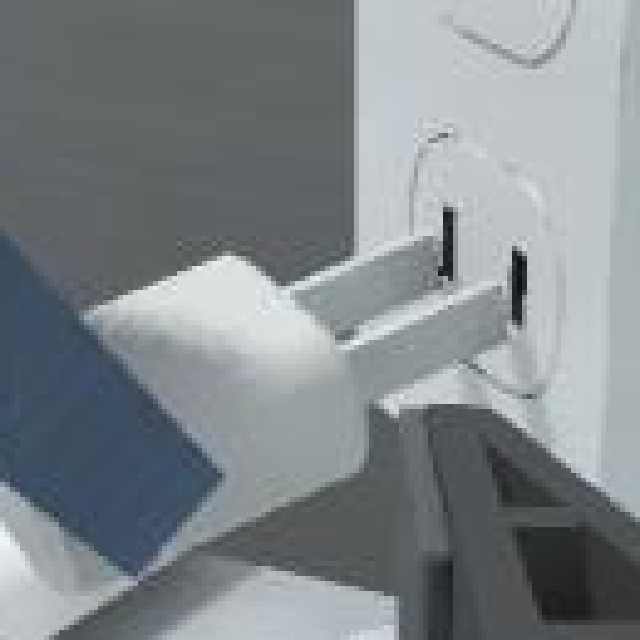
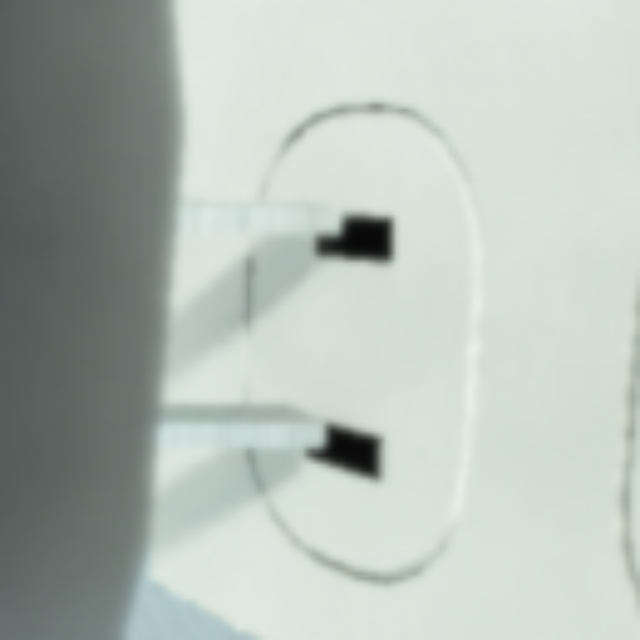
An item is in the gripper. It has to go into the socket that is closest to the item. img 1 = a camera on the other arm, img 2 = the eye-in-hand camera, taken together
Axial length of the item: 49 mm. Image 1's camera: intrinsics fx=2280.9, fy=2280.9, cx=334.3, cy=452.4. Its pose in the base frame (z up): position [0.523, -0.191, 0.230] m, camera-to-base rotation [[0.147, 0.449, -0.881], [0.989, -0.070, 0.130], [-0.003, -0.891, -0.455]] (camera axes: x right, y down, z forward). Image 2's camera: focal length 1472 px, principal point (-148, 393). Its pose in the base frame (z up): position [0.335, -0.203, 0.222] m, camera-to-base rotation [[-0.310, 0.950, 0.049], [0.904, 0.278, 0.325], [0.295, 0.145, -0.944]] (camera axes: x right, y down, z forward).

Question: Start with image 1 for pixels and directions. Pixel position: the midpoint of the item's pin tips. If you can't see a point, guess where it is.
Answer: (469, 282)
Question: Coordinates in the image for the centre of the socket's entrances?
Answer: (482, 265)
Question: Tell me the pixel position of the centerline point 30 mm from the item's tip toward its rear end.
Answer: (188, 404)
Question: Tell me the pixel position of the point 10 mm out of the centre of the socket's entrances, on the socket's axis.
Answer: (389, 284)
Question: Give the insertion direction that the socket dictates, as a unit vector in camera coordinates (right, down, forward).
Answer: [0.89, -0.21, 0.41]
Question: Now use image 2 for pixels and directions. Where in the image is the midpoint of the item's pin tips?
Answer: (317, 322)
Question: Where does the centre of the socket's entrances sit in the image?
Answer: (347, 344)
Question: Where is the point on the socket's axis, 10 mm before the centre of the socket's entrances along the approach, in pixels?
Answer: (199, 350)
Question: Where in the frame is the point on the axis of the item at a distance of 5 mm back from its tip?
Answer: (237, 321)
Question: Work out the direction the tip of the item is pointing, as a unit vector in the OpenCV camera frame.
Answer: [1.00, 0.00, 0.08]
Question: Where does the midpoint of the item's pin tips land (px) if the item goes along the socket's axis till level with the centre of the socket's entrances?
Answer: (328, 321)
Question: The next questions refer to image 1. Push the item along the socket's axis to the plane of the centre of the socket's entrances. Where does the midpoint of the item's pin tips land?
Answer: (475, 281)
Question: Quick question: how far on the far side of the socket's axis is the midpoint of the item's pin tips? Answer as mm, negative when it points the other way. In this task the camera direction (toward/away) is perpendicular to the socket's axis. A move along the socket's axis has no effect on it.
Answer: +1.9
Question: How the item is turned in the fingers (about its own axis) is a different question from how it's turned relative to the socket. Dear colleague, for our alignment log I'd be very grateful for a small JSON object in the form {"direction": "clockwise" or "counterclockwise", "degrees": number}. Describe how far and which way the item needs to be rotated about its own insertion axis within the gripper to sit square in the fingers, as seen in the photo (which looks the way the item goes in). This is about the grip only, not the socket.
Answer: {"direction": "counterclockwise", "degrees": 11}
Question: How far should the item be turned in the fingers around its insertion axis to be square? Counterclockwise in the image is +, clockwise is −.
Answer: 11°
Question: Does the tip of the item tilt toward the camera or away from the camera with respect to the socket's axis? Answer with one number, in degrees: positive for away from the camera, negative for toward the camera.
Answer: -6
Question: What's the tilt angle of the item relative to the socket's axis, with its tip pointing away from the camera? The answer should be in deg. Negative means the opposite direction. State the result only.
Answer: -6
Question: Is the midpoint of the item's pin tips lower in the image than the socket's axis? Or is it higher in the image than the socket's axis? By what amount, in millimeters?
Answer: lower, 1.3 mm
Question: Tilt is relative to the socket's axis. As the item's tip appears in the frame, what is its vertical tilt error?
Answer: Tip tilted up
